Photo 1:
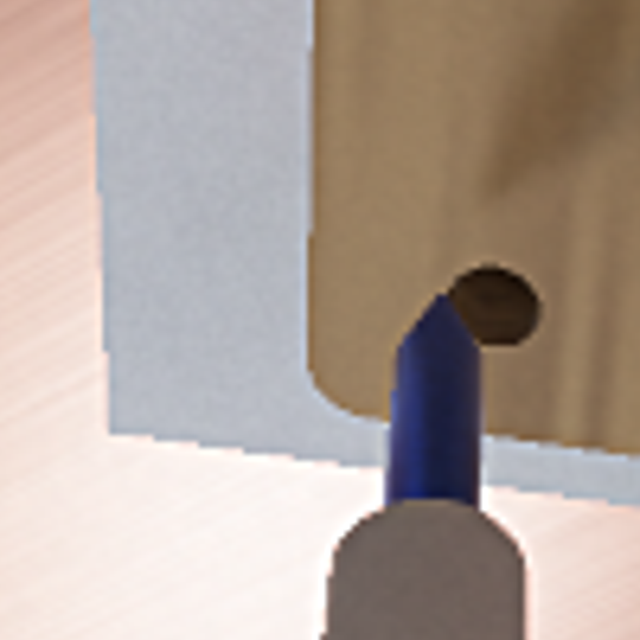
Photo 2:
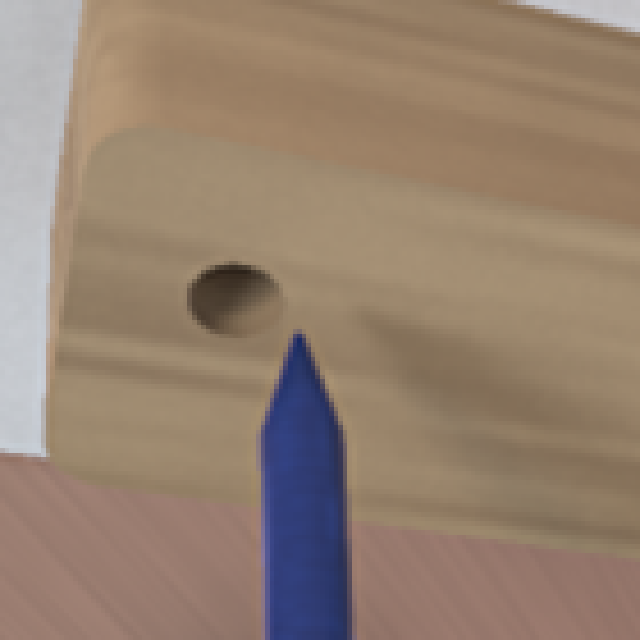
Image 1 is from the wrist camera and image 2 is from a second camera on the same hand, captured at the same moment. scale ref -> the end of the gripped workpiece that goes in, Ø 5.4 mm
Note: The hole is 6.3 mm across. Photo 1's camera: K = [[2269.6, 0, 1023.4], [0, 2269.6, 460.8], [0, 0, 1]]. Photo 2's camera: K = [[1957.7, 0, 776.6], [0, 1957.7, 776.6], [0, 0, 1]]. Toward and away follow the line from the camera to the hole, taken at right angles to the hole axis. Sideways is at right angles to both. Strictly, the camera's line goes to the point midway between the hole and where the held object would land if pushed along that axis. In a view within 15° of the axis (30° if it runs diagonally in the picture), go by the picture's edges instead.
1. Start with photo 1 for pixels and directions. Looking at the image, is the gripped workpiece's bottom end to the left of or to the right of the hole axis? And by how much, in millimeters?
Left, 3.3 mm

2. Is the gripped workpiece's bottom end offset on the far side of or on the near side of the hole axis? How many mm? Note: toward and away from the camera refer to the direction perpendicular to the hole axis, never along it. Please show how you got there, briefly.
Photo 1: tip at (442, 298), hole at (494, 307)
Photo 2: tip at (299, 336), hole at (236, 301)
Let g be the gap along the axis, d the offset away from photo 1's camera, and s the offset to the right in photo 1
s ≈ -3.3 mm
In photo 1 it looks 0.5 mm out along the axis: 0.53 g + 0.85 d + 0.02 s = 0.5
In photo 2 it looks 2.1 mm out along the axis: 0.65 g - 0.33 d + 0.68 s = 2.1
Solving: g = 5.3 mm, d = -2.7 mm
Answer: Near side, 2.7 mm

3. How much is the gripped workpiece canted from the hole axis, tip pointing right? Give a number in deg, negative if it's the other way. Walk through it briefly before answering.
Tip at (442, 298)
30 mm back along its center line: (428, 574)
If it were straight, that would be at (335, 574)
The difference has a component of 88.3 px right
At about 19.01 px/mm, that's 88.3 / 19.01 = 4.6 mm
Its tail end leans asin(4.6 / 30) = 9° that way, so its tip points left
Answer: -9
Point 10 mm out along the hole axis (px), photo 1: (467, 385)
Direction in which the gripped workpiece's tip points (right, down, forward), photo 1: [-0.18, -0.56, 0.81]
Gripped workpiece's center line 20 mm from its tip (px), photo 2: (308, 599)
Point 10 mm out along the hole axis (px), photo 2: (240, 406)
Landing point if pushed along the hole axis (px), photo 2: (295, 280)
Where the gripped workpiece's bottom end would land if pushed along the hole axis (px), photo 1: (457, 258)
